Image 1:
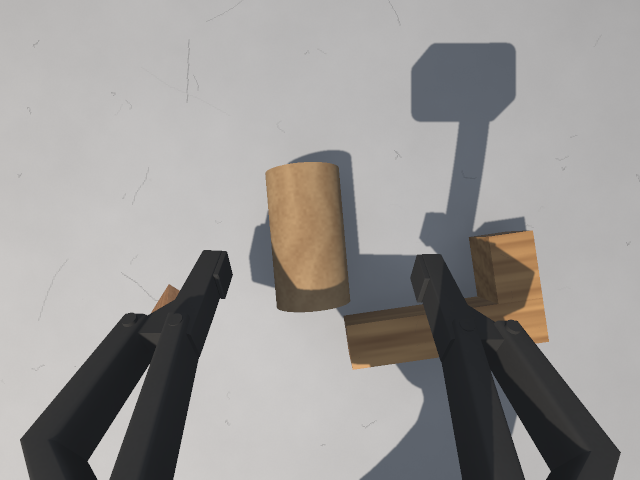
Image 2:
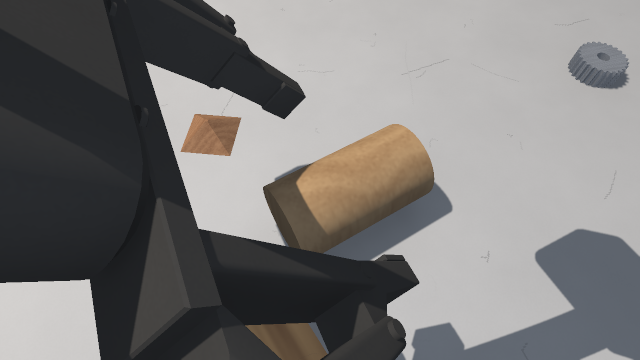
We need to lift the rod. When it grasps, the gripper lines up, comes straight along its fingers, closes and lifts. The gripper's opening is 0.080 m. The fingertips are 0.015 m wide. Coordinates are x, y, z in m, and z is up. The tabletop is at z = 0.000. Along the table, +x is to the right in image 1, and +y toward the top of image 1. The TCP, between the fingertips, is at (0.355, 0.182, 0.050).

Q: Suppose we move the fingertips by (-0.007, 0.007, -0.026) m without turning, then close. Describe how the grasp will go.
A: It's held firmly, and lifts cleanly.

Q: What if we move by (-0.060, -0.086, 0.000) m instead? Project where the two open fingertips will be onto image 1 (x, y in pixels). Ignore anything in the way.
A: (94, 458) and (276, 462)

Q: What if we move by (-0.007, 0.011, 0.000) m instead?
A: (213, 237) and (396, 240)

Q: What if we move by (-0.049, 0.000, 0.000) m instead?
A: (119, 262) and (301, 266)

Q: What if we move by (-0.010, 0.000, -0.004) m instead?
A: (210, 262) and (388, 265)
